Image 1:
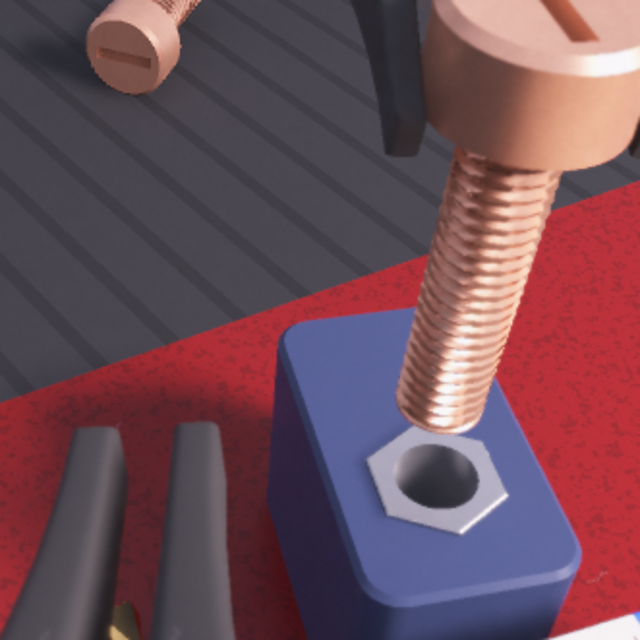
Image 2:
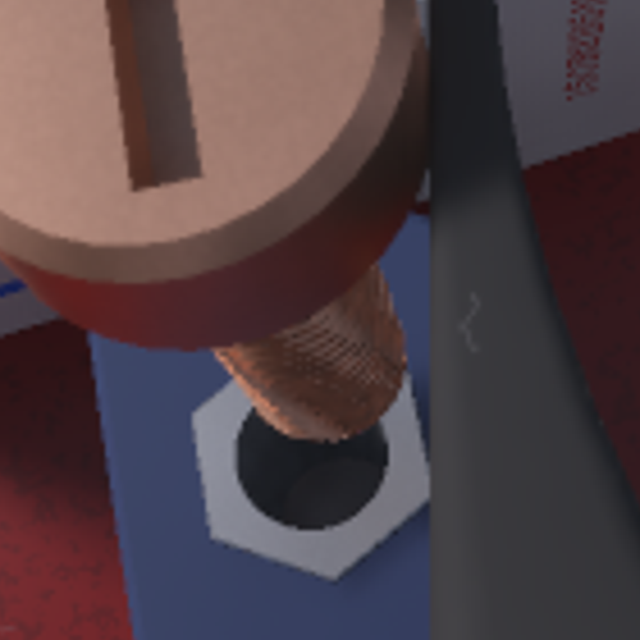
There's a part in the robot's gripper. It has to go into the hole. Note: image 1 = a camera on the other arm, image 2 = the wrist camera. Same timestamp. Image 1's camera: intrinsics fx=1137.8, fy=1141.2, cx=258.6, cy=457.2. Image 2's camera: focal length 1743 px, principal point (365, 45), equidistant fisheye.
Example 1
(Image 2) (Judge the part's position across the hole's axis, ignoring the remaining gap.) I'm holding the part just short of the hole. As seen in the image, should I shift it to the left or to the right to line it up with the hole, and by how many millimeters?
To the left, 5.0 mm
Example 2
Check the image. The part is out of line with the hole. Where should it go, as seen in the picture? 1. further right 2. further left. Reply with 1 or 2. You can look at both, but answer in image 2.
2
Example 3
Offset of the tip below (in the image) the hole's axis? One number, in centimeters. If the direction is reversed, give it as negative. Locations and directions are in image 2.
-0.46
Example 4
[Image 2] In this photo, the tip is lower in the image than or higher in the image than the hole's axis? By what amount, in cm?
higher, 0.46 cm
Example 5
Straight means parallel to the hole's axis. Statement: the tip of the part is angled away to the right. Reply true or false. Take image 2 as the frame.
true
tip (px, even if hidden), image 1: (438, 404)
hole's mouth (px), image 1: (436, 475)
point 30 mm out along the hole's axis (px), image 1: (457, 389)
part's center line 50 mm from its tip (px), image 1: (490, 219)
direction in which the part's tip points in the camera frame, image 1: [-0.08, 0.66, 0.75]
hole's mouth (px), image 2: (311, 454)
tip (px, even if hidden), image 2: (326, 363)
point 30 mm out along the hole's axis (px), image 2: (284, 402)
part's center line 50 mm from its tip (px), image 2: (251, 223)
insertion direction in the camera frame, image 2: [0.08, 0.43, 0.90]
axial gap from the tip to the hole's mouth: 3.00 cm
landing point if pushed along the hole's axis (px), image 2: (348, 420)
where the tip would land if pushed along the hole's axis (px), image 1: (418, 490)
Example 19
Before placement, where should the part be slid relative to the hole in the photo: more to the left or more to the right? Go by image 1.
It should be slid more to the right.
